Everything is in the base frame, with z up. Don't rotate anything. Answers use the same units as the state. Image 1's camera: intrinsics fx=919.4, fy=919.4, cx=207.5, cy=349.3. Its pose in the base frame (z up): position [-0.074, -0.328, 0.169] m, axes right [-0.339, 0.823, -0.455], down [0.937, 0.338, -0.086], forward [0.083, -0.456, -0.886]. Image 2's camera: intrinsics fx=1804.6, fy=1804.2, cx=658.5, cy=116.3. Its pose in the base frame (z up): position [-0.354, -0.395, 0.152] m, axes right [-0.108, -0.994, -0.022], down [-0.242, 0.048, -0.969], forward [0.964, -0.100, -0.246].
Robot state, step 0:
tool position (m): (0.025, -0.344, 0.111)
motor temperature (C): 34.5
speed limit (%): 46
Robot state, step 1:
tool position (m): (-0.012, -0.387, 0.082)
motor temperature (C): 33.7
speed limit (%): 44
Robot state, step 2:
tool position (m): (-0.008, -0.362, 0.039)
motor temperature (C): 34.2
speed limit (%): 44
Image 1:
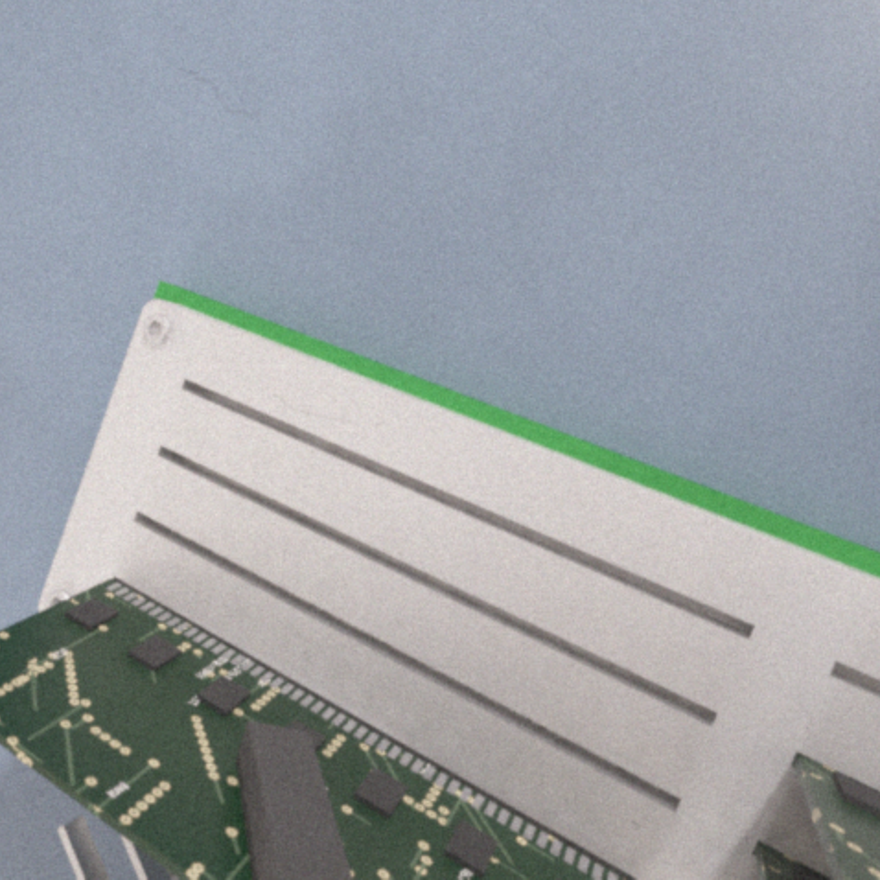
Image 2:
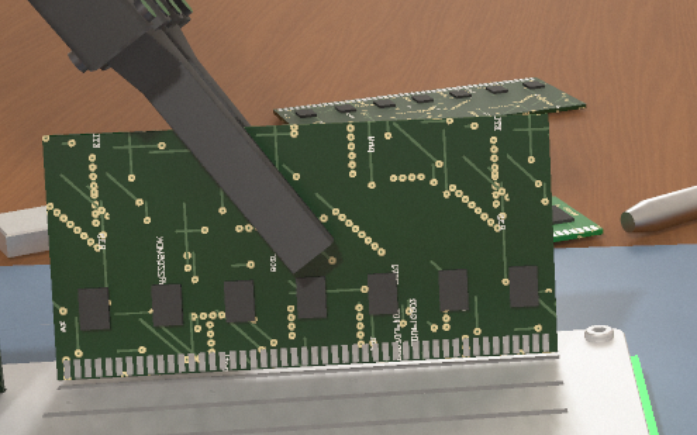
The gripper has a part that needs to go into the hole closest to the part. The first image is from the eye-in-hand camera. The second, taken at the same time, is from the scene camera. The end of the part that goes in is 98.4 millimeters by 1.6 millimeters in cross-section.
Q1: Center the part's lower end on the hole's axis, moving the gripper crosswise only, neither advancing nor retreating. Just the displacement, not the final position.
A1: (0.000, 0.000, 0.000)
